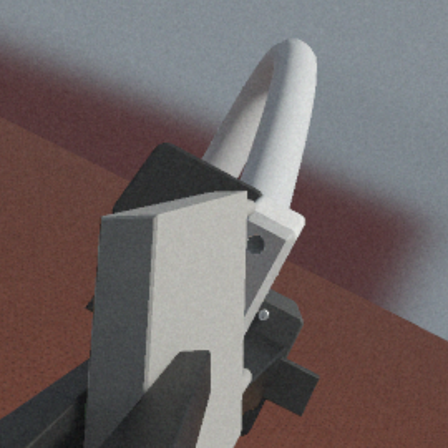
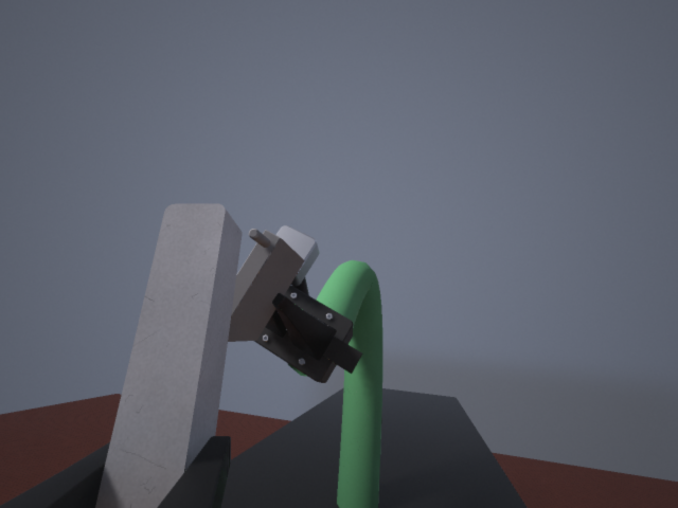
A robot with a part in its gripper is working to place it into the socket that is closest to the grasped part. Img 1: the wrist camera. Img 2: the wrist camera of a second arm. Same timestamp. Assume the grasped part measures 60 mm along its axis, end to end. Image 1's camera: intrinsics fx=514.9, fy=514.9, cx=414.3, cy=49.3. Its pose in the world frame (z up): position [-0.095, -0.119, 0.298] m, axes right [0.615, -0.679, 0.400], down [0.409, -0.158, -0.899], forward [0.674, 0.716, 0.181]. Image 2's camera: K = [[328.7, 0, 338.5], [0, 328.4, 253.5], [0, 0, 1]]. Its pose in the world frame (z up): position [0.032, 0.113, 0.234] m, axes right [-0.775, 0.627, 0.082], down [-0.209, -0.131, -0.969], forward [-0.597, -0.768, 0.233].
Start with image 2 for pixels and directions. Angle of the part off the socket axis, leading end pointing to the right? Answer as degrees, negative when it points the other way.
-5.4
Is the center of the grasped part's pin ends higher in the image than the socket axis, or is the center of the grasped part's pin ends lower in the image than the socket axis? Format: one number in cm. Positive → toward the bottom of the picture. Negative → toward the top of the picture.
-1.69
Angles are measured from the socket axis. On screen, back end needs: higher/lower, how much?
Lower, 7.5°
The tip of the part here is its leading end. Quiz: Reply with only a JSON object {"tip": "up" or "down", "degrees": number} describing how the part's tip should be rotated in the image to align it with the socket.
{"tip": "up", "degrees": 7.5}
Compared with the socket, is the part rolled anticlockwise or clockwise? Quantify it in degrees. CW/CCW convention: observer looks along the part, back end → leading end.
Anticlockwise, 30.1°
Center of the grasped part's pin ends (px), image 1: (246, 289)
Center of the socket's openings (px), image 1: (221, 307)
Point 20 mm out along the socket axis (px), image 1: (194, 345)
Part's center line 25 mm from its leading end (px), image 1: (209, 322)
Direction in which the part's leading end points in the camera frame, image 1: [-0.03, 0.19, 0.98]
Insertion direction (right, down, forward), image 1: [-0.05, 0.03, 1.00]
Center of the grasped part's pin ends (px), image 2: (224, 277)
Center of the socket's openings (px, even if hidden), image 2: (209, 313)
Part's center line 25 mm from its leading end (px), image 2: (250, 287)
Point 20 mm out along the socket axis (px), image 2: (231, 324)
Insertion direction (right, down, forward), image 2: [-0.03, -0.37, -0.93]
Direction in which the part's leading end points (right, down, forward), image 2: [-0.13, -0.24, -0.96]
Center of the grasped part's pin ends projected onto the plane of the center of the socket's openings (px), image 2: (203, 260)
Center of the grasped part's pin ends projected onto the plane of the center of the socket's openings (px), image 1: (264, 261)
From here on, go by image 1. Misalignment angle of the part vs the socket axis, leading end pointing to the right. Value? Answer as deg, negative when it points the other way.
1.1
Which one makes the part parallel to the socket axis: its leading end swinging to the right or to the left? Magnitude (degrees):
Left, 1.1°
